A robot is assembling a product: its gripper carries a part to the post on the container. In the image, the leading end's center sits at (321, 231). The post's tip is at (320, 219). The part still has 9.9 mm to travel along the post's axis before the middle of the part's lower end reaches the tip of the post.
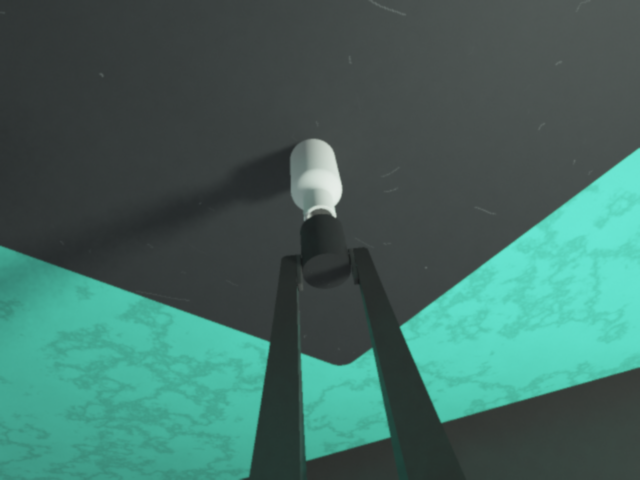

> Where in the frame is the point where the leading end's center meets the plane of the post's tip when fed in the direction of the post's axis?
(320, 219)
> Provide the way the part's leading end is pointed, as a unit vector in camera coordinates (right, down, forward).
[-0.07, -0.63, 0.77]
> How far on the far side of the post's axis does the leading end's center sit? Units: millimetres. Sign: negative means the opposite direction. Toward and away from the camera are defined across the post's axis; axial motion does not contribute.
0.0
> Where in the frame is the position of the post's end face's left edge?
(304, 221)
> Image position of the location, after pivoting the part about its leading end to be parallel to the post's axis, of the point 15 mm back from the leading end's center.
(324, 251)
